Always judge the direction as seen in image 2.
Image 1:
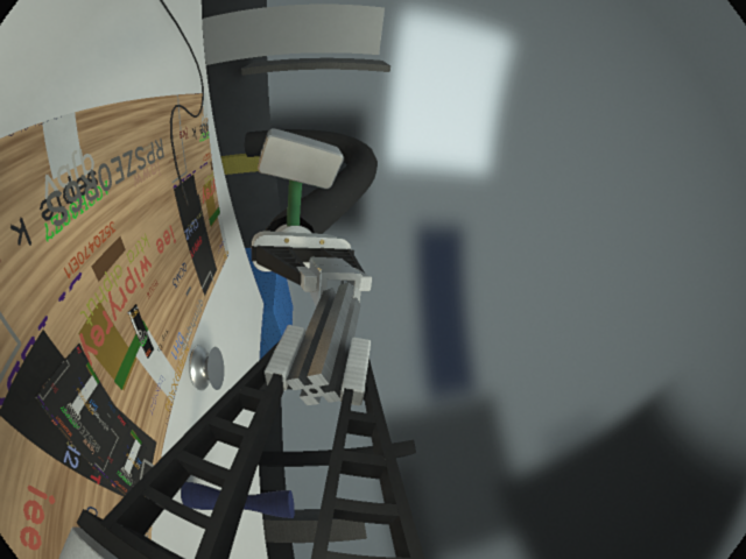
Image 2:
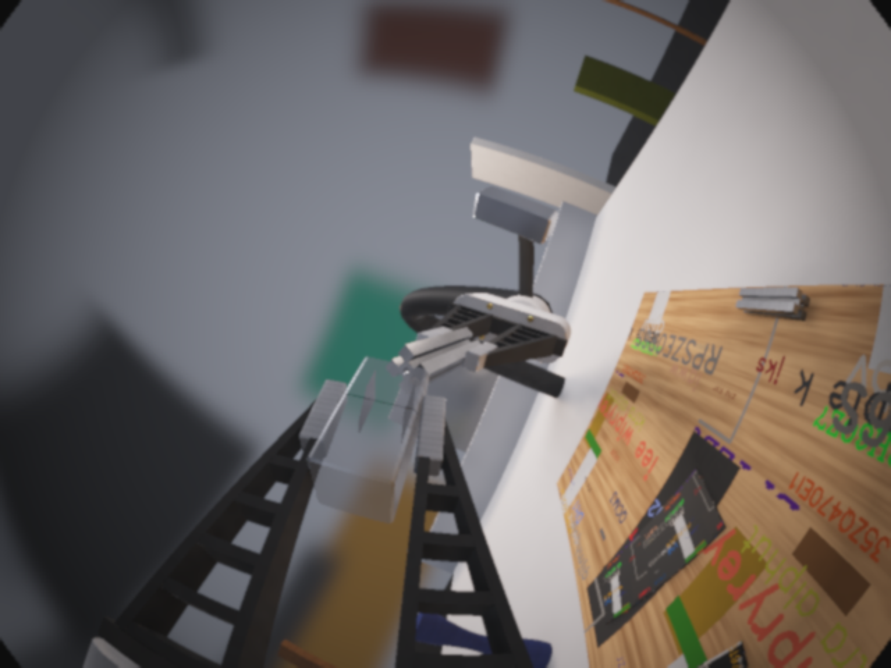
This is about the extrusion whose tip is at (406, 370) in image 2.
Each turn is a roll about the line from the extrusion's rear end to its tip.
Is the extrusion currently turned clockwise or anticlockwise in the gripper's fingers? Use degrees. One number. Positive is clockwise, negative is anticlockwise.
+31
